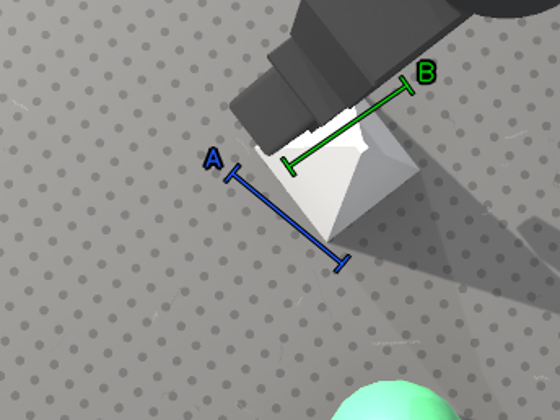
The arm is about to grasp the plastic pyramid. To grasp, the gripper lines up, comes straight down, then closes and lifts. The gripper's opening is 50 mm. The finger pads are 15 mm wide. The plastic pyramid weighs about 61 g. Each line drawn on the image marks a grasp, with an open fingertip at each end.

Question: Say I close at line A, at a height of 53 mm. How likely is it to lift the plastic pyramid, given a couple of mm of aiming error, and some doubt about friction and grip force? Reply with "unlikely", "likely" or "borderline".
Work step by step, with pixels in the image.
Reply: Open fingertips: (232, 173) and (342, 263)
Way in: clear.
Between the pads: nothing. They close 14 mm to the side of it.
Answer: unlikely
